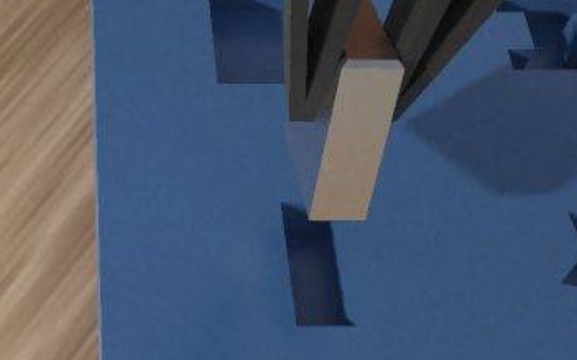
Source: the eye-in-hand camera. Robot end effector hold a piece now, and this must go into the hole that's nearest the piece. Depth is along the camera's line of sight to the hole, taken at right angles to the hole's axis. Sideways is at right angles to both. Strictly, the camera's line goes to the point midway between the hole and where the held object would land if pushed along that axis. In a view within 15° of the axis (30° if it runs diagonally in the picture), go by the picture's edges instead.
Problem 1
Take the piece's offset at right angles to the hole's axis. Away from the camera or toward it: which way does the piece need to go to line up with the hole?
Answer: toward

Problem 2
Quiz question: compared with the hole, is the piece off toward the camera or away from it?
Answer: Away from it

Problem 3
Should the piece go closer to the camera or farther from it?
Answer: Closer

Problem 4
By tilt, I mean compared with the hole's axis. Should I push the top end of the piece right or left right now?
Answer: Right

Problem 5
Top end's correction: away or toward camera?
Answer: toward

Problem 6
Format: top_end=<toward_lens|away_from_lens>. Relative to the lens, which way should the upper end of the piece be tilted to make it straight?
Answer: top_end=toward_lens

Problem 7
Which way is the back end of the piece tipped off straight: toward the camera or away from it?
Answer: The back end is tipped away from the camera.

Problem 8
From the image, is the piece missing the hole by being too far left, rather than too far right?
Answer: Yes
